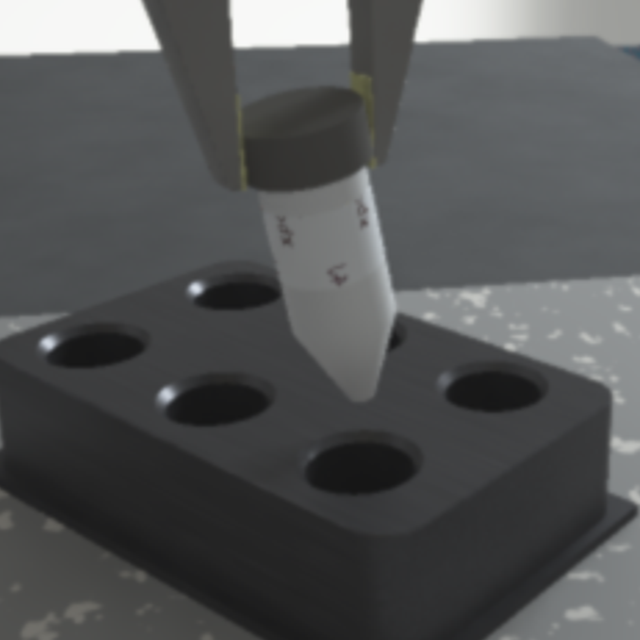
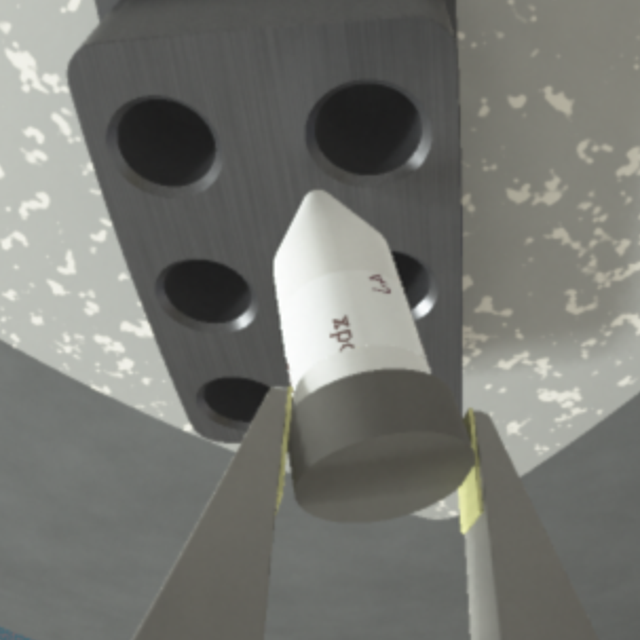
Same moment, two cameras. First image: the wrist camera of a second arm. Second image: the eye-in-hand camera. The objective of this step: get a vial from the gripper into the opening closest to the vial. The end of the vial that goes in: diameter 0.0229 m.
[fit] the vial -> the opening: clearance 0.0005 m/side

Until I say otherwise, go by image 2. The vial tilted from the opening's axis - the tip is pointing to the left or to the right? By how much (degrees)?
11° left
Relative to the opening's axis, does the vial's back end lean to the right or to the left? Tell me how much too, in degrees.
11° right
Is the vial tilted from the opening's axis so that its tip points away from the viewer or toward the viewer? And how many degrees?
1° toward
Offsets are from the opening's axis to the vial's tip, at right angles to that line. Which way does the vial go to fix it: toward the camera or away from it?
Toward the camera, 12.4 mm.
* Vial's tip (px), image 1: [361, 394]
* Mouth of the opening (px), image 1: [359, 461]
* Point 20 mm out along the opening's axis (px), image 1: [357, 378]
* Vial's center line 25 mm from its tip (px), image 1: [340, 300]
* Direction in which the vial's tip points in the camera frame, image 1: [0.12, 0.88, 0.46]
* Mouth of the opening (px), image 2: [368, 135]
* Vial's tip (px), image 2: [317, 200]
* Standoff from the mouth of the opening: 7.8 mm
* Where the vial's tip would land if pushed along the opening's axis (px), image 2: [319, 179]
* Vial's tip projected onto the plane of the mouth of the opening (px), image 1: [362, 425]
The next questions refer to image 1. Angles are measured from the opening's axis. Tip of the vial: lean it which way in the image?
Left
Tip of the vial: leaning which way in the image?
Right
